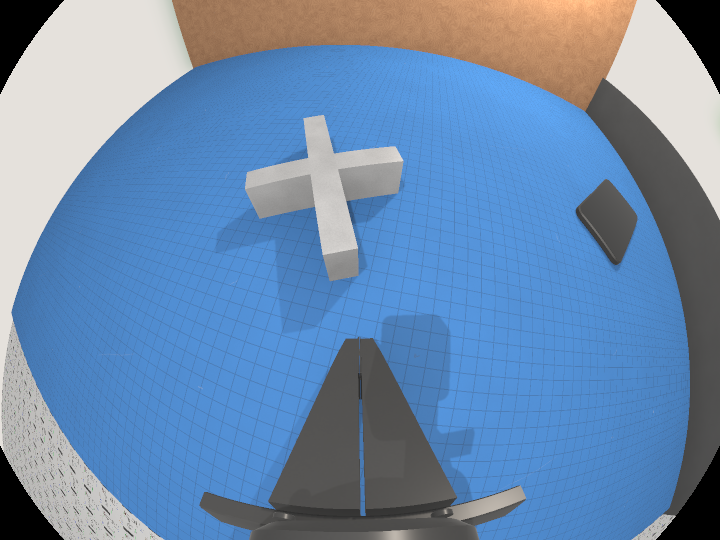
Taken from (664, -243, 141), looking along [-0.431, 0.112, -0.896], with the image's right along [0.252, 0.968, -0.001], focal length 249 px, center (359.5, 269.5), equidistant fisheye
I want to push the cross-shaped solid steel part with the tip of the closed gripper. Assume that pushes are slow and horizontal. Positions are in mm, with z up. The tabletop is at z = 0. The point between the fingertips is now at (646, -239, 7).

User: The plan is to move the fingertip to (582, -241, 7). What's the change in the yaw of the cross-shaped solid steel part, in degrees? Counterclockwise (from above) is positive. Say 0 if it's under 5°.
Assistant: 0

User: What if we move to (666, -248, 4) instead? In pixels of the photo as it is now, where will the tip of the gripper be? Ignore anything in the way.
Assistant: (352, 391)
